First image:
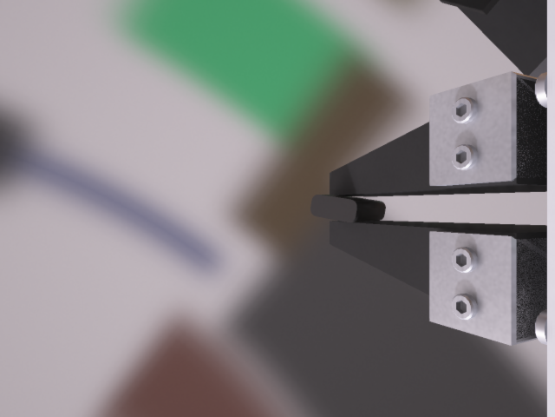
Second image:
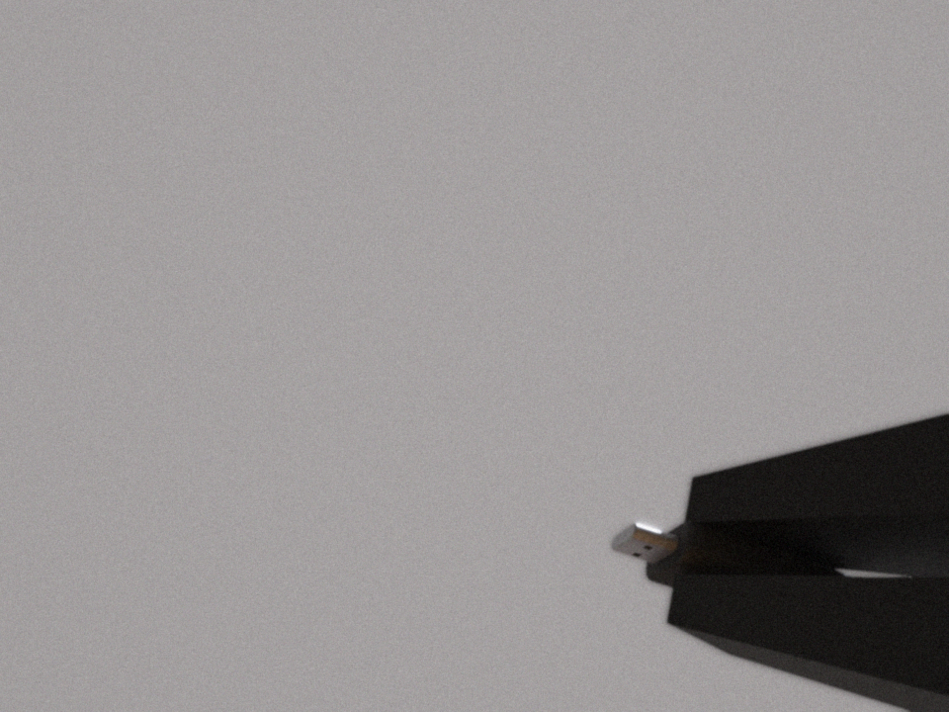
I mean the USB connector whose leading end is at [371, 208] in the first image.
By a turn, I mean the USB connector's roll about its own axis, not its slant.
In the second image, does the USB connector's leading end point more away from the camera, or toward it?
Toward
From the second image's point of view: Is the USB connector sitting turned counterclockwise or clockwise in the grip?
Counterclockwise
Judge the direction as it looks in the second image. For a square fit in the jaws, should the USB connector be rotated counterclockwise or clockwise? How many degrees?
Clockwise, 9°
